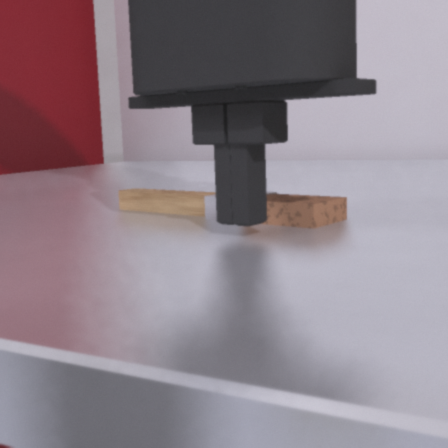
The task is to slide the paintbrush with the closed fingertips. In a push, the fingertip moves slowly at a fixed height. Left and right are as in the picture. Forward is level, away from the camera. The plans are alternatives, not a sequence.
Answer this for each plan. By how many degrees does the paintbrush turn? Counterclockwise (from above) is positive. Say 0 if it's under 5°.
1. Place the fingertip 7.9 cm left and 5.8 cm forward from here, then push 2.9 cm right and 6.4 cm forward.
-17
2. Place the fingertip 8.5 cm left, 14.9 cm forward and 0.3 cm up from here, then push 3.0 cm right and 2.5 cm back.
0
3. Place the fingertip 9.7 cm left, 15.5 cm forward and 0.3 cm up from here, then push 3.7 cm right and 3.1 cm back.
0
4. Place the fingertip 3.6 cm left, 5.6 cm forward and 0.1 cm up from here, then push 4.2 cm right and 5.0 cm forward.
-35
